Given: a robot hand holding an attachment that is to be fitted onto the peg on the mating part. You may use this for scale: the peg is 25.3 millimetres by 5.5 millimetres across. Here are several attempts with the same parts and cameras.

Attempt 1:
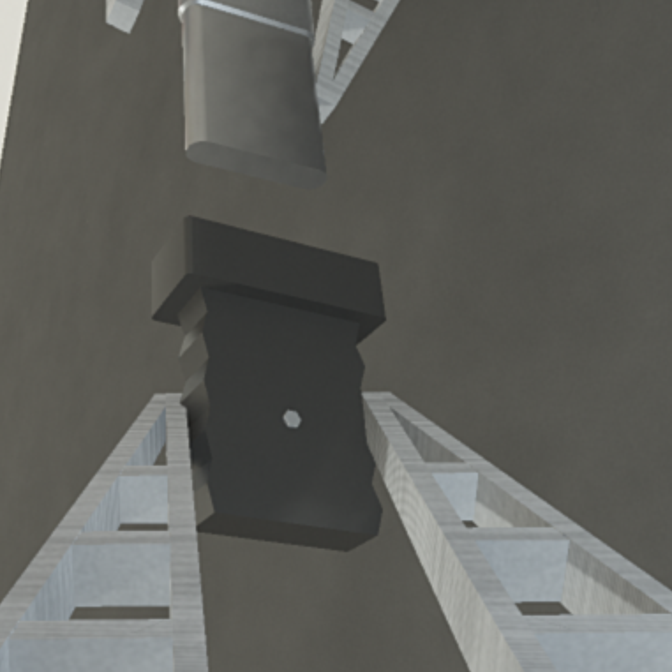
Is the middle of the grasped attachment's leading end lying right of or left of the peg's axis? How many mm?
0.1 mm right
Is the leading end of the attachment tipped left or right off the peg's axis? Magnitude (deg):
0.0 degrees

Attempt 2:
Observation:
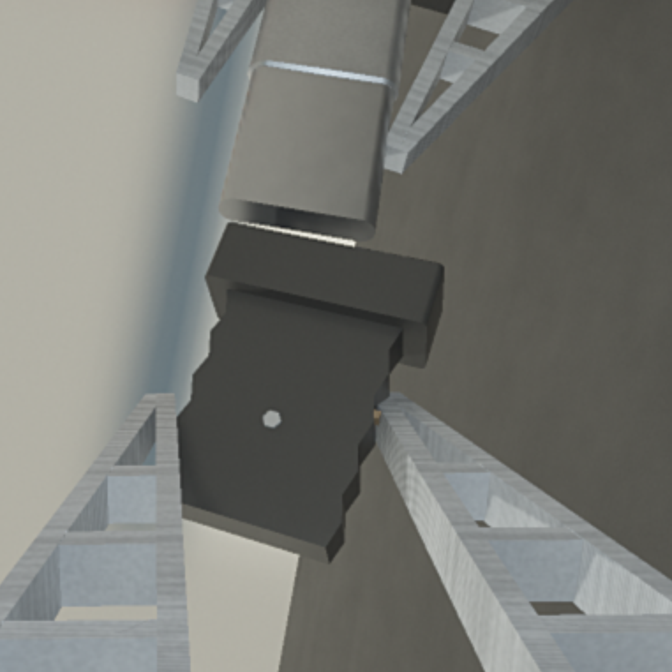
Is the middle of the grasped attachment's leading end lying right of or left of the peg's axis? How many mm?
7.2 mm right
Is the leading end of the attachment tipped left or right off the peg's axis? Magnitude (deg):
8.9 degrees right

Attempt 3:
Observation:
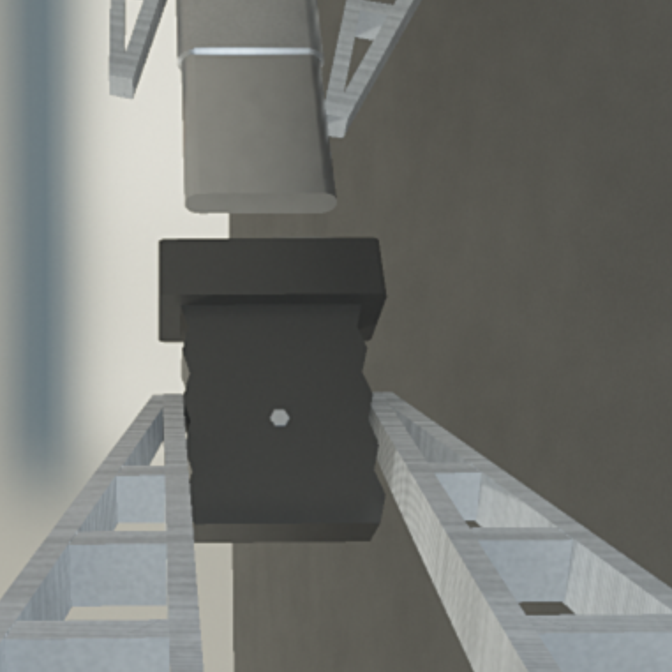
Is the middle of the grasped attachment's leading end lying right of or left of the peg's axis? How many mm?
0.0 mm
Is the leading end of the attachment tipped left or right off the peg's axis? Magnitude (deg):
0.0 degrees

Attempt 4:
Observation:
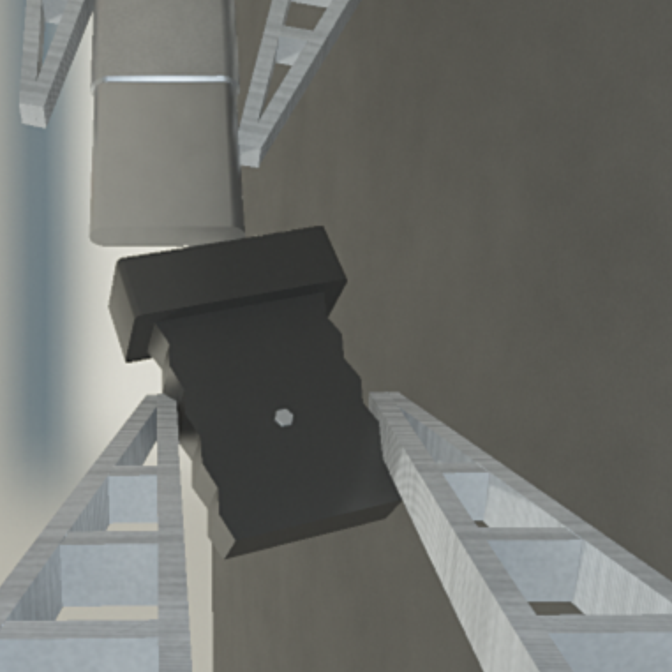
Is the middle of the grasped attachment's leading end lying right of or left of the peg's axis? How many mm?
7.5 mm right
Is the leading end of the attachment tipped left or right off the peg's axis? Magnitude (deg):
15.8 degrees left

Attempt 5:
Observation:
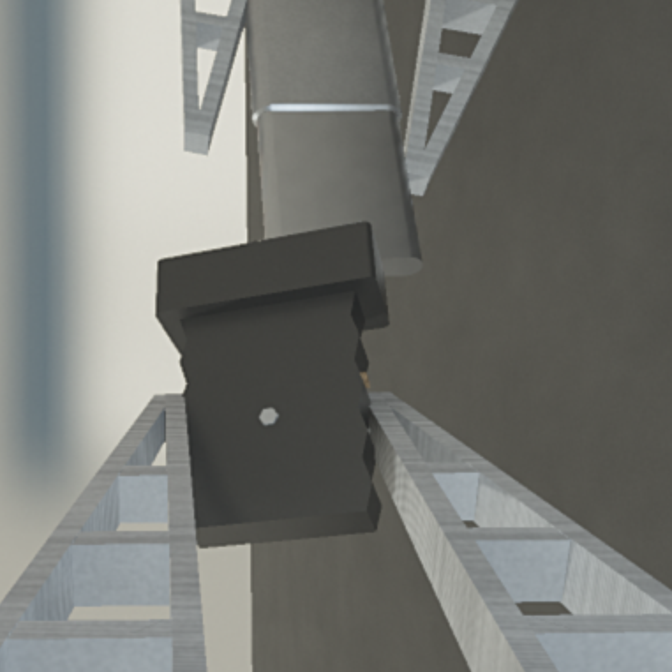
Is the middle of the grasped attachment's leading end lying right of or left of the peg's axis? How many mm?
11.8 mm left
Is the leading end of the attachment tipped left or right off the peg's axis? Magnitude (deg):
1.8 degrees right

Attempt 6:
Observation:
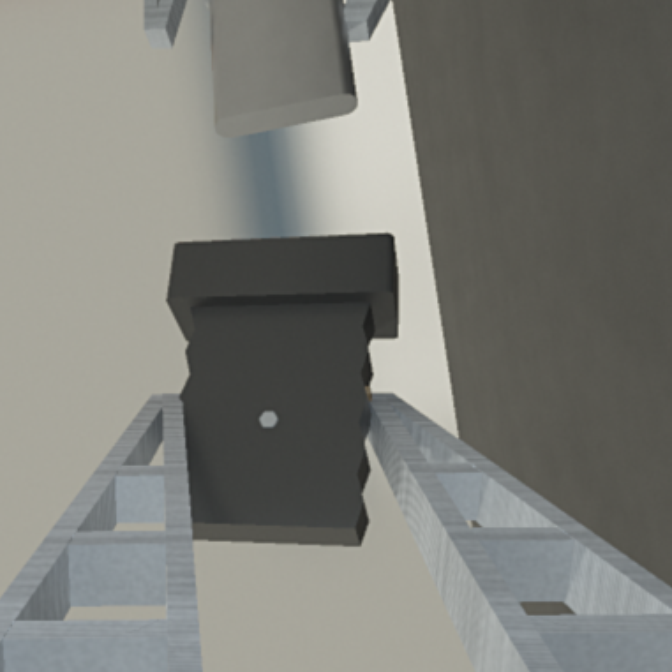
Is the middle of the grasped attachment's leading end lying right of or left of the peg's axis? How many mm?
1.8 mm left
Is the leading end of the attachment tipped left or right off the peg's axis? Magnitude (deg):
7.8 degrees right

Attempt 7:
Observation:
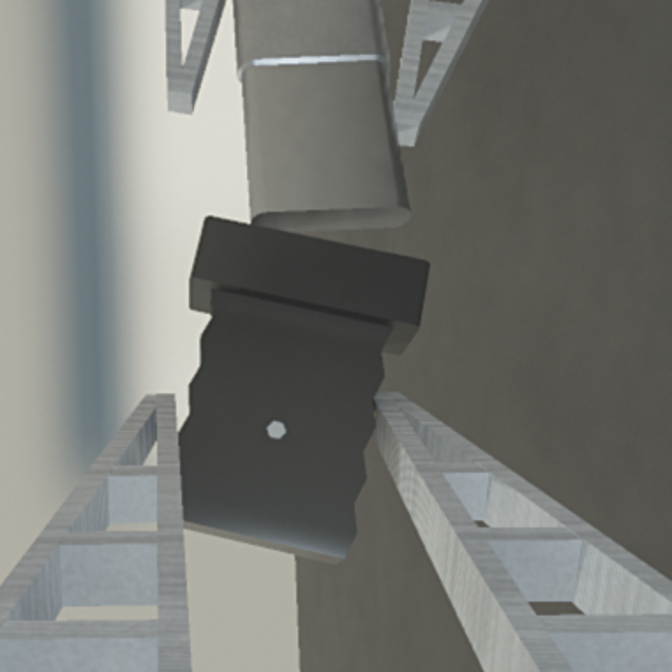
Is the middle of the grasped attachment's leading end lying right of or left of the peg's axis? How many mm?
3.5 mm left
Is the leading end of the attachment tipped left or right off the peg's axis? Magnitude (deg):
15.9 degrees right

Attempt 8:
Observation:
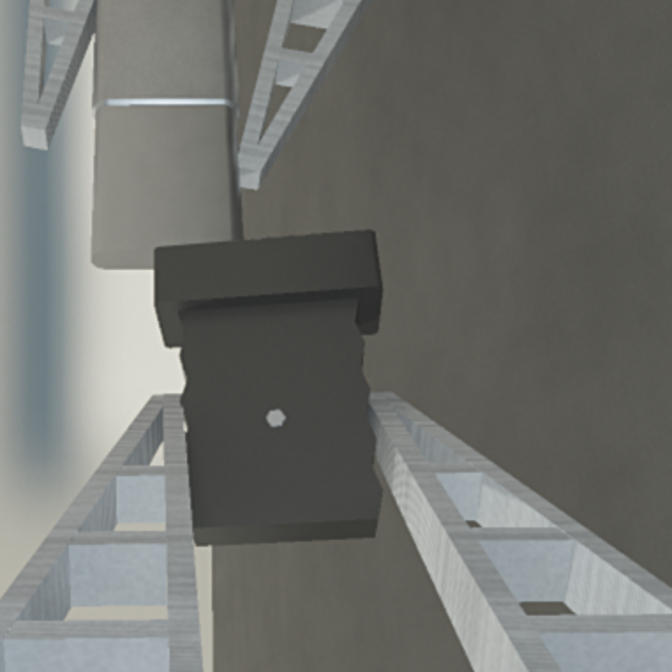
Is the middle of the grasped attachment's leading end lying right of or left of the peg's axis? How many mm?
15.6 mm right
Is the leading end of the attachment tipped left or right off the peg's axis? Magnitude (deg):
0.0 degrees
